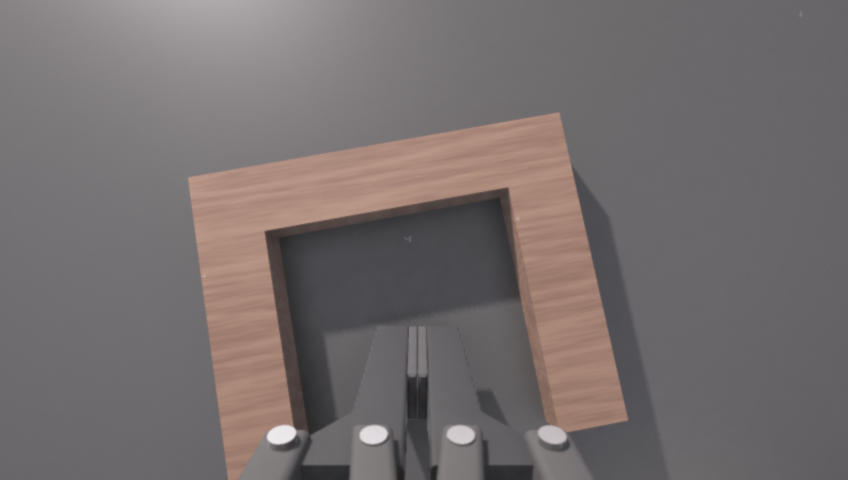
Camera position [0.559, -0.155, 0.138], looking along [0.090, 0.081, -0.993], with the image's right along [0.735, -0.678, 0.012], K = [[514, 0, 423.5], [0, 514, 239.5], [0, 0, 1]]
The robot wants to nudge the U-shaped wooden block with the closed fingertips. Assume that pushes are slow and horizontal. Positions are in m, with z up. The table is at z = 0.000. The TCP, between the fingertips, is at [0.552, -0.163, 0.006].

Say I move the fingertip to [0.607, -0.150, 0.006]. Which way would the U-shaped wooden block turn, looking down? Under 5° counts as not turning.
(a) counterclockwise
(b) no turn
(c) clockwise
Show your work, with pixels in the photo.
The push goes from [417, 346] to [538, 165].
In the photo, it goes mostly up.
The center of mass is at [397, 263].
The push's line passes right of the center of mass.
Pushing up, right of the center of mass, turns it counterclockwise.
Answer: a

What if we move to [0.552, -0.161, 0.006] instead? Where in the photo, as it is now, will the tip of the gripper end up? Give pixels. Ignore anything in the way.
[410, 338]

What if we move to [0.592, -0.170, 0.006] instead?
[550, 255]

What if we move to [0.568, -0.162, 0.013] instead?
[464, 299]
